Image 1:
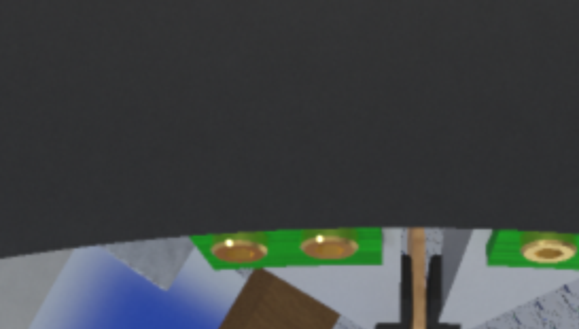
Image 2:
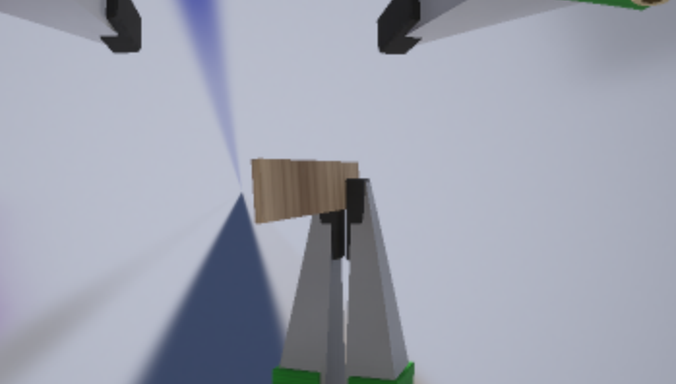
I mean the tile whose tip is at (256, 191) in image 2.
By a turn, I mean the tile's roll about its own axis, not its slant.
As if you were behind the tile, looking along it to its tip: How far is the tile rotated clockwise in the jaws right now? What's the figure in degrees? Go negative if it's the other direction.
3
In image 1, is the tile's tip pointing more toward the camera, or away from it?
away
